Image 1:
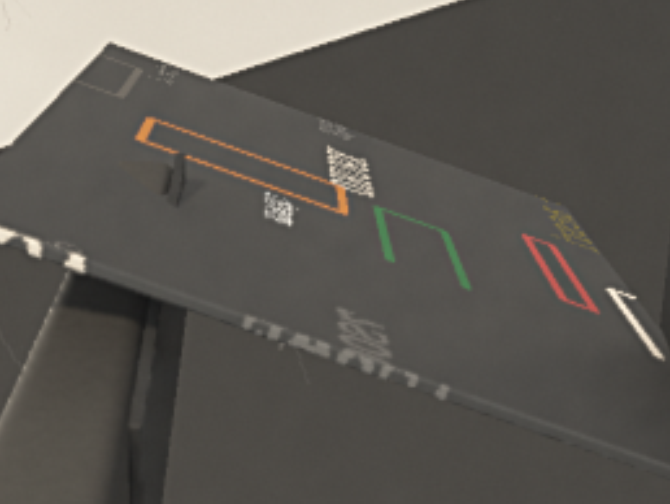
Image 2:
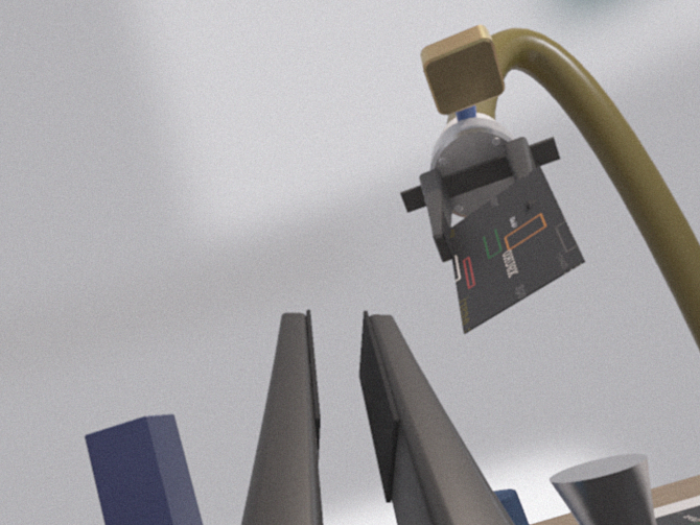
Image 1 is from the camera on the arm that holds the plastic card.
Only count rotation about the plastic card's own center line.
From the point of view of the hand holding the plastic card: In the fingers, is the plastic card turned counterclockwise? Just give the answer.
no
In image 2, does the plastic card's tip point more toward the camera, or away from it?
toward
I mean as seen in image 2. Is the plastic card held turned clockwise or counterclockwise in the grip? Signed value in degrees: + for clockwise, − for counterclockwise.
-19
